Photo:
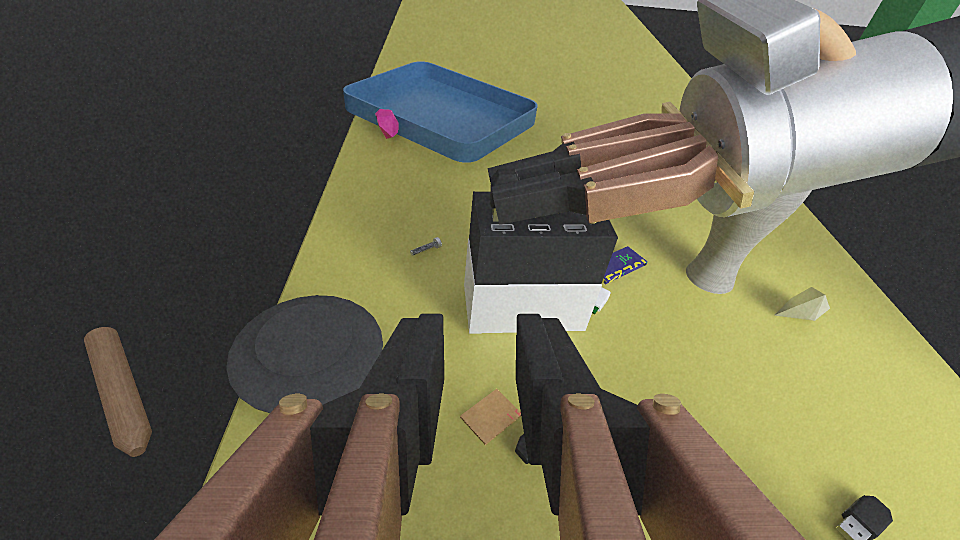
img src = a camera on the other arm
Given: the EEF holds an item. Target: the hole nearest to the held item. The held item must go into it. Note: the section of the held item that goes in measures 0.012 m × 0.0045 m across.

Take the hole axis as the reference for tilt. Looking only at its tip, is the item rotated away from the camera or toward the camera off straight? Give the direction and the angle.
Away from the camera, 3°
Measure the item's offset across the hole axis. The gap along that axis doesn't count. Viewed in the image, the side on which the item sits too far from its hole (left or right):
Left
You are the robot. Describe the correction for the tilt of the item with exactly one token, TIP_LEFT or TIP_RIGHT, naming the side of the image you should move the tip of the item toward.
TIP_LEFT
